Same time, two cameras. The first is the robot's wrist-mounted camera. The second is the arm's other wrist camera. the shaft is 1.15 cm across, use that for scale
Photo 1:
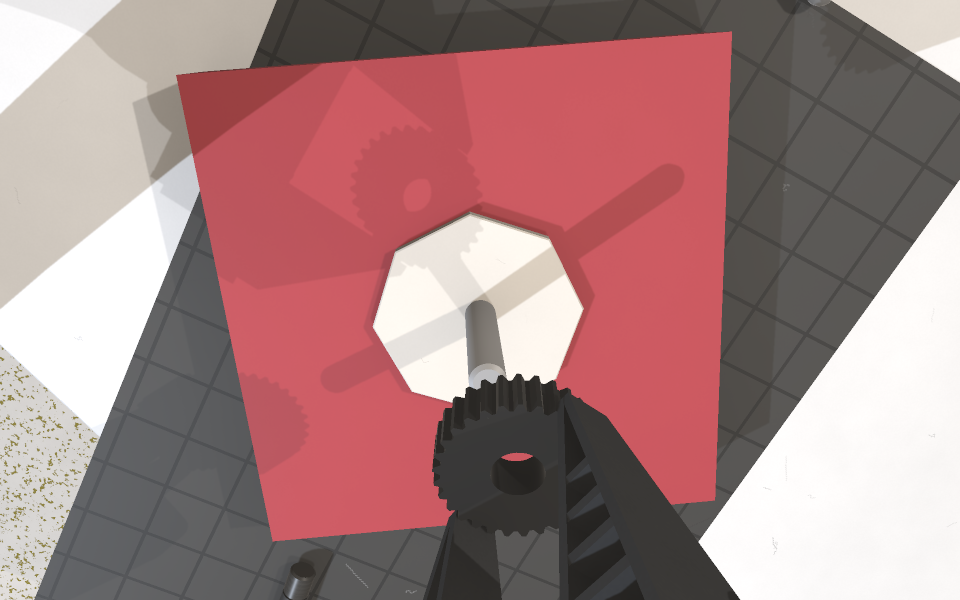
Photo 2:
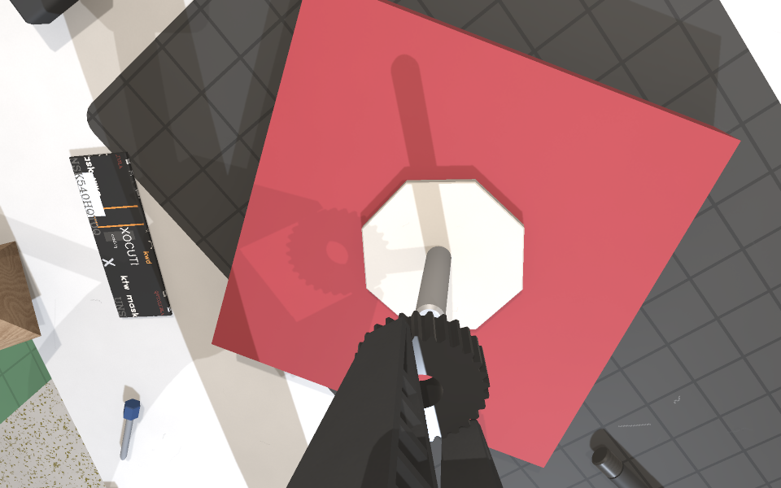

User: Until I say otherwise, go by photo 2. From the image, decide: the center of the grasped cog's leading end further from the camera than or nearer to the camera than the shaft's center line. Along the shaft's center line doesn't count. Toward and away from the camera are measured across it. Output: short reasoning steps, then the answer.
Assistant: Photo 2: leading end at (419, 364), shaft at (429, 319)
Photo 1: leading end at (516, 440), shaft at (488, 382)
Let g be the gap along the axis, d the offset away from photo 2's camera, and s the offset to the right in photo 2
s ≈ -1.0 mm
In photo 2 it looks 14.0 mm out along the axis: 0.49 g + 0.87 d = 14.0
In photo 1 it looks 5.4 mm across the axis (right is positive): -0.98 d + 0.2 s = 5.4
Solving: g = 38.7 mm, d = -5.7 mm
Answer: nearer

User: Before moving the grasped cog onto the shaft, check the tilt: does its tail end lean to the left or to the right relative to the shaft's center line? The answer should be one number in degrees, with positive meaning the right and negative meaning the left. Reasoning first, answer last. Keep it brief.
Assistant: Leading end at (419, 364)
10 mm back along its center line: (420, 386)
If it were straight, that would be at (416, 383)
The difference has a component of 4.5 px to the right
At about 3.44 px/mm, that's 4.5 / 3.44 = 1.3 mm
Its tail end leans asin(1.3 / 10) = 7° that way, so its leading end points to the left
Answer: 7

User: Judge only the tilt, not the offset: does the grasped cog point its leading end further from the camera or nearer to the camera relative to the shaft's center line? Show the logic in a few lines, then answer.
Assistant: Leading end at (419, 364)
10 mm back along its center line: (420, 386)
If it were straight, that would be at (416, 383)
The difference has a component of 2.7 px further from the camera
At about 2.86 px/mm, that's 2.7 / 2.86 = 0.9 mm
Its tail end leans asin(0.9 / 10) = 5° that way, so its leading end points nearer to the camera
Answer: nearer
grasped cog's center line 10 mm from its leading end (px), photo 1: (517, 468)
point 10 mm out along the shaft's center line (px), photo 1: (489, 398)
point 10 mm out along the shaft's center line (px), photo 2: (427, 333)
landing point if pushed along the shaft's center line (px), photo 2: (428, 305)
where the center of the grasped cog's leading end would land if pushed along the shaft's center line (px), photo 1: (505, 374)
